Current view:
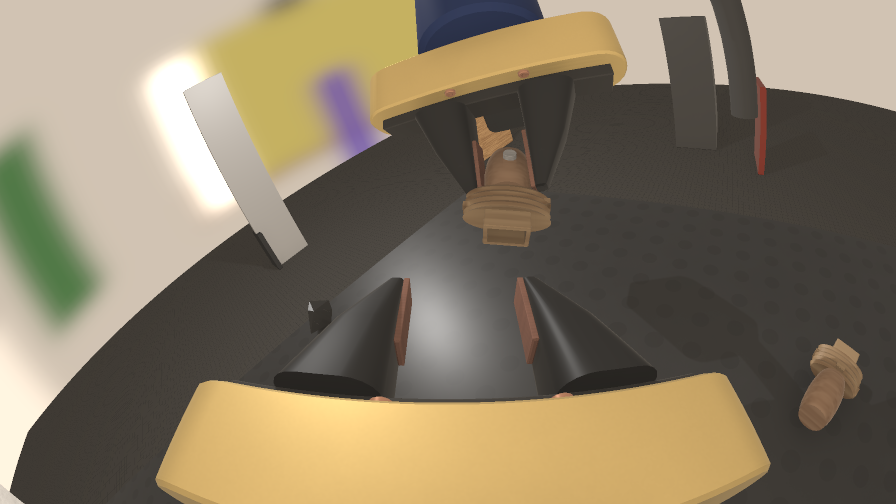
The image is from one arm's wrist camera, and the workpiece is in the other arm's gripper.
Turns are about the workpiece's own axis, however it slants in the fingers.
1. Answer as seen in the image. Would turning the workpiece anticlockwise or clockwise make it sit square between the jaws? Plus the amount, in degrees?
18.3° anticlockwise
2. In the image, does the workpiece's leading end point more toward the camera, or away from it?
toward
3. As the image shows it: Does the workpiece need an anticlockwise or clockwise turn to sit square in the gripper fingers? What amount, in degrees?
18.3° anticlockwise
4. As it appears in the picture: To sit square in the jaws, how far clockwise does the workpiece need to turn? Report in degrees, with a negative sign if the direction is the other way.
-18.3
